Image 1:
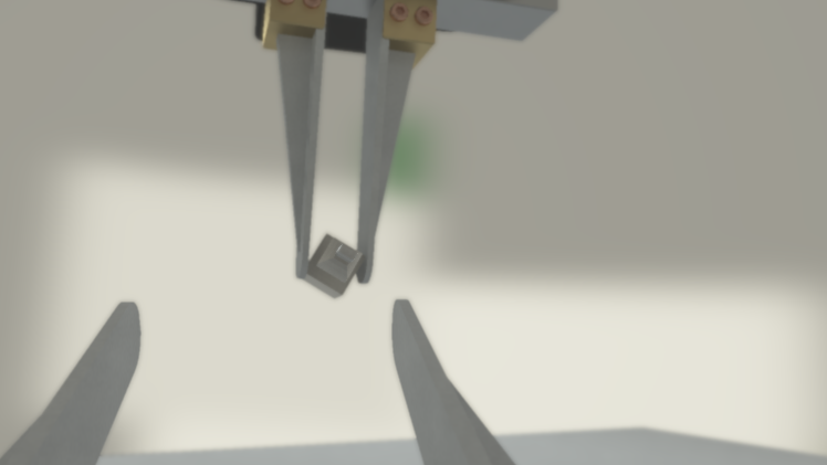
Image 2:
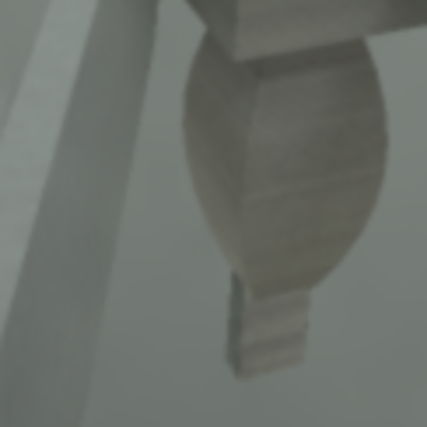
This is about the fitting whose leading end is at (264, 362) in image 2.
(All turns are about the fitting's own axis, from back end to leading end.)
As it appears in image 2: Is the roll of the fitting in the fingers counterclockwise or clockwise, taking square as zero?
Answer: counterclockwise
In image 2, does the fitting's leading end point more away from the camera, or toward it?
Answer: away
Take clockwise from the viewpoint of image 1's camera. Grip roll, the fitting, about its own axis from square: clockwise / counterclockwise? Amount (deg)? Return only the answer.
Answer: 27° clockwise
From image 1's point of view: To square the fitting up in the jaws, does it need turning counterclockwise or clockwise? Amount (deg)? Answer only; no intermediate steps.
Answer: 27° counterclockwise
